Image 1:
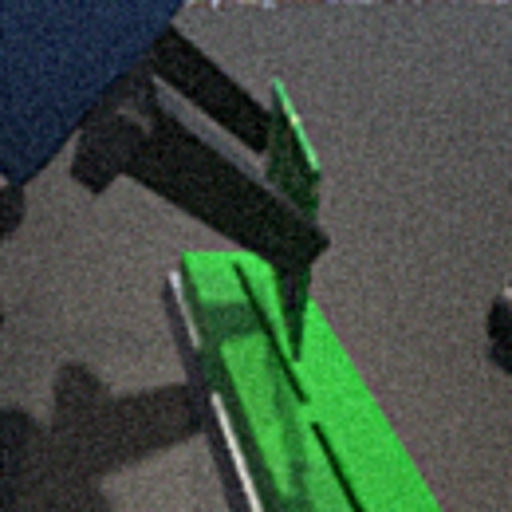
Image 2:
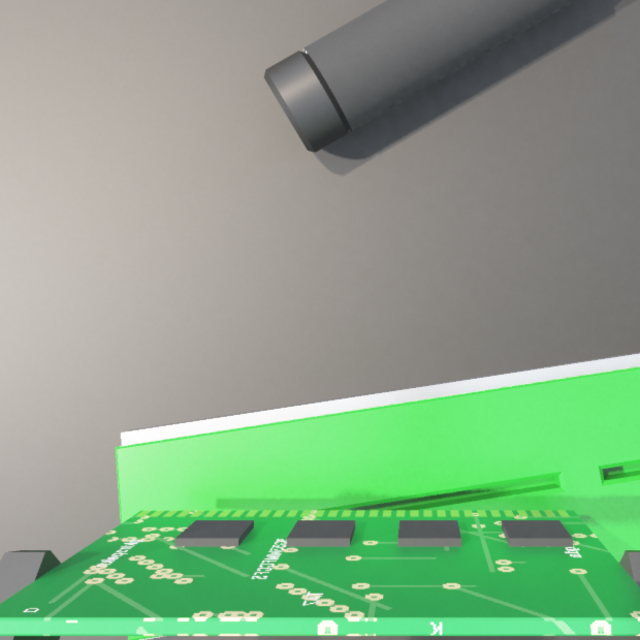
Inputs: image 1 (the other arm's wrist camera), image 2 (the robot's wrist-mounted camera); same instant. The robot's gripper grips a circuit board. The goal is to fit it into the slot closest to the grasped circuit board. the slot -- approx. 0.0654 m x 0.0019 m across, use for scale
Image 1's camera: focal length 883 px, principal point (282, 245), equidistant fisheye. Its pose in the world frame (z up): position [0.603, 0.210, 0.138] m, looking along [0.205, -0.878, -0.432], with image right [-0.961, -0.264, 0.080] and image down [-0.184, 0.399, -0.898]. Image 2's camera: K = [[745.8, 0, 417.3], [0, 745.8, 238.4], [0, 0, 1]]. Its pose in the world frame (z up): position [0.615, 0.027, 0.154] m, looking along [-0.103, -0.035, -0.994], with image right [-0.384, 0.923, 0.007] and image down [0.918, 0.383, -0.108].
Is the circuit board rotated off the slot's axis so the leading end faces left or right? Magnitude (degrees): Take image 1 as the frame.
4.3° right
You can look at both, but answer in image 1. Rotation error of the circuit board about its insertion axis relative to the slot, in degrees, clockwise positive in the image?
+8.5
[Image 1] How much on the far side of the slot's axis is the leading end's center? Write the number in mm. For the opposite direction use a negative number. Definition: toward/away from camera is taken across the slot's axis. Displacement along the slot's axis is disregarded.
0.4
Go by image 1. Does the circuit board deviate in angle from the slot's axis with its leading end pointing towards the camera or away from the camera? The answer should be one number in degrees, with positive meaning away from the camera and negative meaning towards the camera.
1.2
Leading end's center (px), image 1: (277, 287)
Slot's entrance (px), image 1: (265, 324)
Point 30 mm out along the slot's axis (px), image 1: (286, 211)
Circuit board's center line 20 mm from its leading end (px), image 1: (284, 210)
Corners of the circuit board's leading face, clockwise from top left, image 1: (260, 232), (266, 232), (299, 359), (291, 359)
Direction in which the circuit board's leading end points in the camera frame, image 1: [-0.09, 0.90, 0.42]
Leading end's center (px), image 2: (357, 515)
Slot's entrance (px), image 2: (363, 512)
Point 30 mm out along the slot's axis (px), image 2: (345, 552)
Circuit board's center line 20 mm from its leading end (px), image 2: (344, 556)
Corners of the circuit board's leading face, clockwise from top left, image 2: (149, 510), (565, 510), (566, 521), (149, 521)
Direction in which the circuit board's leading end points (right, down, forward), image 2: [0.00, 0.12, 0.99]
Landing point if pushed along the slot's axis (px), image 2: (362, 505)
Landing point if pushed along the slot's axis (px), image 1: (270, 324)
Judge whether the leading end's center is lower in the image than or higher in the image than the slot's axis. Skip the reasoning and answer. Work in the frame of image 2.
Higher
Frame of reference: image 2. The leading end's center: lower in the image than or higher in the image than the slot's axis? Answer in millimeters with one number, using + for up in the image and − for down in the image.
1.2
